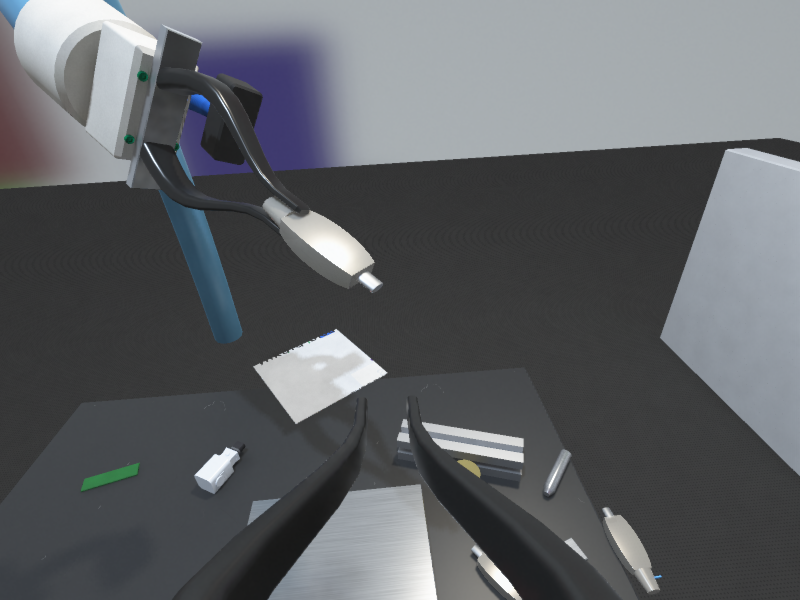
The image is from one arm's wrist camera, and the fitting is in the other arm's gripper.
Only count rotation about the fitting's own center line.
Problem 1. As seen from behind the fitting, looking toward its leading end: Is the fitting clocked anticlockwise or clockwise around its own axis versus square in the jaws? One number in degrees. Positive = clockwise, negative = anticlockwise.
21
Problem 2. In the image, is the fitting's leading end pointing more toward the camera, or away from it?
toward
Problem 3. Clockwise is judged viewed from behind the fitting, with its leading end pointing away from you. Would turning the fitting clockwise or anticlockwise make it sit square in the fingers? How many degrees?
anticlockwise, 21°
